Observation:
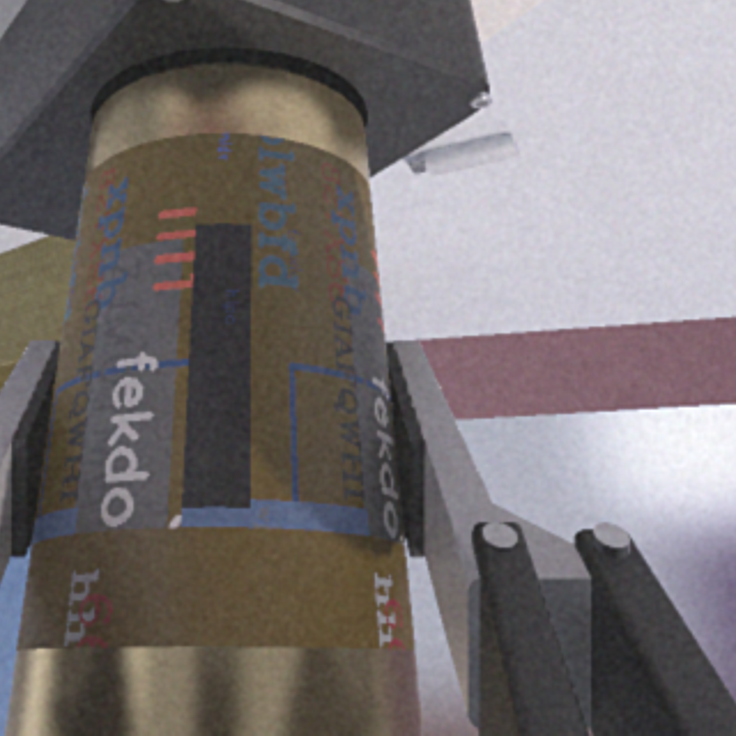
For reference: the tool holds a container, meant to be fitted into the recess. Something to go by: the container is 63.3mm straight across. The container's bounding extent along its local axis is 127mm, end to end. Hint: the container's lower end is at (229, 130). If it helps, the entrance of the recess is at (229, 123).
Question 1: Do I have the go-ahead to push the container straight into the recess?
Yes. It's lined up and straight, so slide it straight in.
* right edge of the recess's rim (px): (366, 125)
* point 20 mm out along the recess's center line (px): (228, 206)
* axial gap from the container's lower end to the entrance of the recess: 2 mm
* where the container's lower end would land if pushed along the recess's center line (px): (229, 123)
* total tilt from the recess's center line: 0°
